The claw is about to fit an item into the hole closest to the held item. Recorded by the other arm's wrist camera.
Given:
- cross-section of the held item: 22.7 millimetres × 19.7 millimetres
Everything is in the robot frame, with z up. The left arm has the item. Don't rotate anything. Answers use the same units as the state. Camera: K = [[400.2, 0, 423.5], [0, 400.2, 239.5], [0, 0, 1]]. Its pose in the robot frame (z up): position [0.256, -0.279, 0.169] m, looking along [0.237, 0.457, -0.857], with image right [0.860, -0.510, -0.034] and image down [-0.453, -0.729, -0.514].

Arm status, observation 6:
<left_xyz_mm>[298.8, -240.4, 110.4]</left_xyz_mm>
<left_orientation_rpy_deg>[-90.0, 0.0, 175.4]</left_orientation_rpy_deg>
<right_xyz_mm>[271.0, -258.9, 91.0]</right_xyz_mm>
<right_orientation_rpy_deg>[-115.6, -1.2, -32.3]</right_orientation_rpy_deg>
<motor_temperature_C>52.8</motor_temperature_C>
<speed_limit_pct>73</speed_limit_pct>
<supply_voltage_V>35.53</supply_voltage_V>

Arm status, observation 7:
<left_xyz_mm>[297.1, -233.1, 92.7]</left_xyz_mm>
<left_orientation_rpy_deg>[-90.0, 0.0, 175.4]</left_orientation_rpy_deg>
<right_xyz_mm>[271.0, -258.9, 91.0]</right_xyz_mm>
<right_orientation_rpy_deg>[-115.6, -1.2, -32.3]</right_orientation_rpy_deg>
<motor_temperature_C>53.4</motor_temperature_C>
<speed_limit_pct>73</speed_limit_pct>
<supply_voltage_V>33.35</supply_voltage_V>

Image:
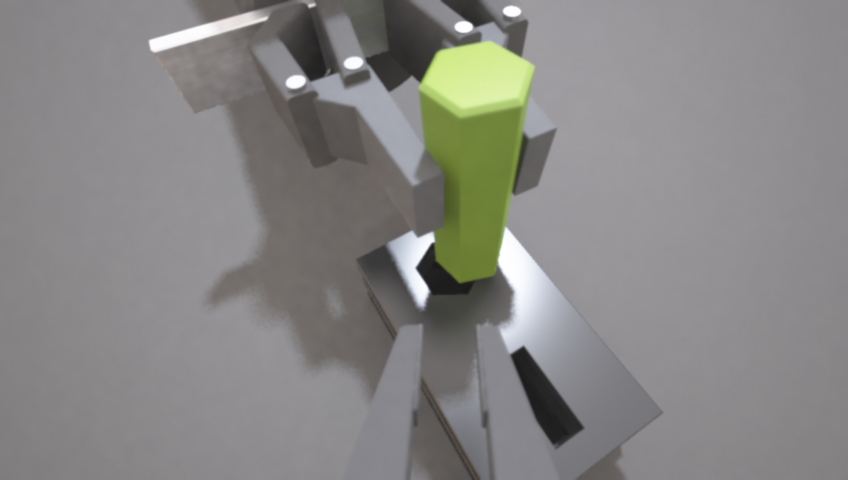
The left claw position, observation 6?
[298.8, -240.4, 110.4]
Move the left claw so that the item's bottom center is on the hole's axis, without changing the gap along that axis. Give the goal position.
[289.1, -232.9, 92.7]
